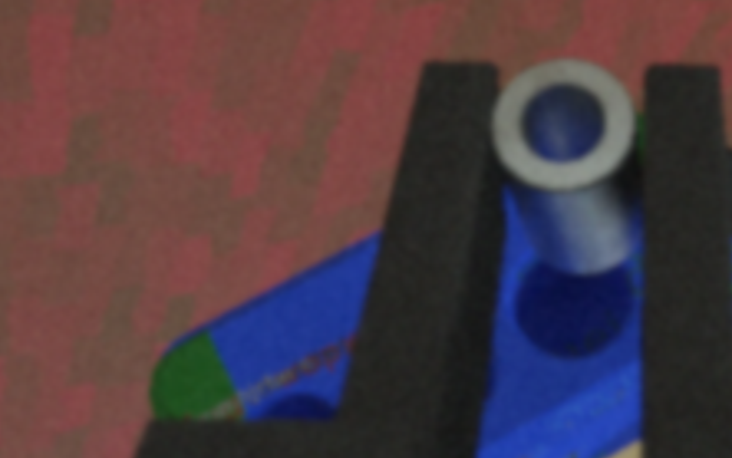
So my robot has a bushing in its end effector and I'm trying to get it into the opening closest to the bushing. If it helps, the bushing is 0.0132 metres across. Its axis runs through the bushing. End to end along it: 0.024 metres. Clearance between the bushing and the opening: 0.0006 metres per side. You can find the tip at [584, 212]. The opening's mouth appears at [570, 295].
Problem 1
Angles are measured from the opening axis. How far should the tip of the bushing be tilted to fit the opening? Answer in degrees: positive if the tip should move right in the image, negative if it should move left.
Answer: -2°
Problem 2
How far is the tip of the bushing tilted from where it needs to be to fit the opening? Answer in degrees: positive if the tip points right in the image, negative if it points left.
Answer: +2°
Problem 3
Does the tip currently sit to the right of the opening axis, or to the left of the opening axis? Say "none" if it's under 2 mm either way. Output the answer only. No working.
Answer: right
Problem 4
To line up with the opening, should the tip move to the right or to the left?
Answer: left
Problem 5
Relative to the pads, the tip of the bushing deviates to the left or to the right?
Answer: right
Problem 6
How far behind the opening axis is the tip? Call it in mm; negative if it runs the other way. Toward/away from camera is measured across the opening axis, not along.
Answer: 2.4
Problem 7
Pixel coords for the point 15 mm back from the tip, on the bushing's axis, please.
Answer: [572, 160]
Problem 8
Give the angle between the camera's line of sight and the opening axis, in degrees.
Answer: 16
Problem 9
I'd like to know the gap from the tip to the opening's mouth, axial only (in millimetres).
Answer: 21.9
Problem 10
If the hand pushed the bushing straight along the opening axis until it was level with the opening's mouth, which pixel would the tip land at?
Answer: [591, 272]
